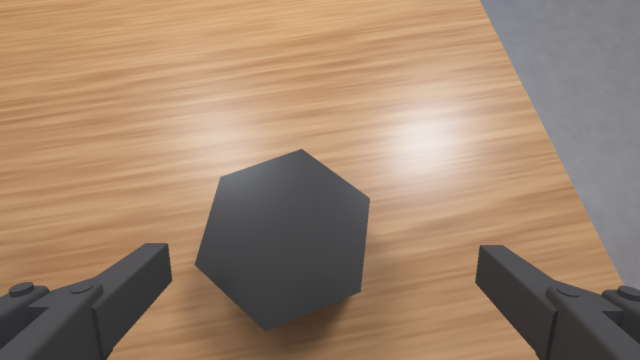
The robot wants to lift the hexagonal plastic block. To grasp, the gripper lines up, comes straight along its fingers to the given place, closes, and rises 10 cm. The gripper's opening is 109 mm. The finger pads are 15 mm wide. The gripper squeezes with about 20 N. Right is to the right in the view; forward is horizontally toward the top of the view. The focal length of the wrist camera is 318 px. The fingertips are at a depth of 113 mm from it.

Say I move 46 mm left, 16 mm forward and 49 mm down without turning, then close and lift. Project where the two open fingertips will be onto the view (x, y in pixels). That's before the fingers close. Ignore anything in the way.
[128, 243] and [338, 245]

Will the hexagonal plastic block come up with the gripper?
No

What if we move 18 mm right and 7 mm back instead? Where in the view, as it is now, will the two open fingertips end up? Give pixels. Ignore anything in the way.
[217, 283] and [532, 285]

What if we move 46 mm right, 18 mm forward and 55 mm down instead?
[306, 241] and [510, 242]

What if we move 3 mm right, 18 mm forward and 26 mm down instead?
[209, 229] and [451, 231]

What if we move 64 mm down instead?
[222, 278] and [423, 279]
